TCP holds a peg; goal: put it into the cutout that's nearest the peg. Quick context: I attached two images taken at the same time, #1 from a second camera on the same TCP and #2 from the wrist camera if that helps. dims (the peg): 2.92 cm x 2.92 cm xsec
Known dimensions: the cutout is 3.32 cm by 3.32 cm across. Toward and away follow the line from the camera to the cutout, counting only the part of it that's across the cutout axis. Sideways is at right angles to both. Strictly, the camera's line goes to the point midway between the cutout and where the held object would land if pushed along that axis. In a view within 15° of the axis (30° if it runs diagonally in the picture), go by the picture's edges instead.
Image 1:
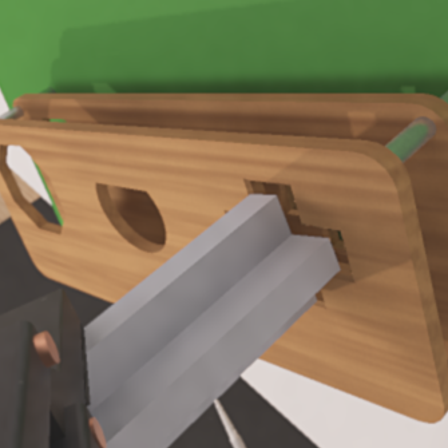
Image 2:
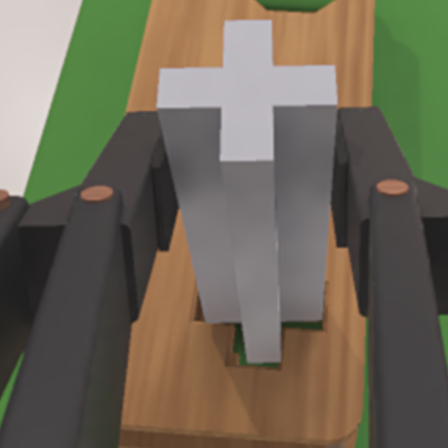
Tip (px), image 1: (283, 248)
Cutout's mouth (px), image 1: (284, 244)
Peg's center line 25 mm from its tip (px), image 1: (214, 310)
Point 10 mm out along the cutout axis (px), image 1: (258, 267)
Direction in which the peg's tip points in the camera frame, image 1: [0.72, -0.53, 0.45]
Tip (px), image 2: (263, 306)
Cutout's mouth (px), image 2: (260, 301)
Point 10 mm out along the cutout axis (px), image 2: (258, 285)
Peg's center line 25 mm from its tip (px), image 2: (260, 262)
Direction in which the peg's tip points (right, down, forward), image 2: [0.00, 0.57, 0.82]
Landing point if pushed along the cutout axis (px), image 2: (264, 311)
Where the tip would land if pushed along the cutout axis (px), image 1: (291, 241)

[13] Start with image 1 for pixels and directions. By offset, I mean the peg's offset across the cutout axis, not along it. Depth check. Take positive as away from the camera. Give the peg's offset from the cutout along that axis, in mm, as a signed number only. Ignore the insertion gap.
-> -2.7

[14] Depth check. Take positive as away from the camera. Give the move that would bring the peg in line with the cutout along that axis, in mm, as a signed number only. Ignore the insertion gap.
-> +2.7

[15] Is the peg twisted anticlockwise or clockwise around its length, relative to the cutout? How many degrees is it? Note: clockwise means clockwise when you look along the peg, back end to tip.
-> 6° anticlockwise

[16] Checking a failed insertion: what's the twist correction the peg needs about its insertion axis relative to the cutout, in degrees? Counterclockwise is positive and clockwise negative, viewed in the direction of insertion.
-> -6°

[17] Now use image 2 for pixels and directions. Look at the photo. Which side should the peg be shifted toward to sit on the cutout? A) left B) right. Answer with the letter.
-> A
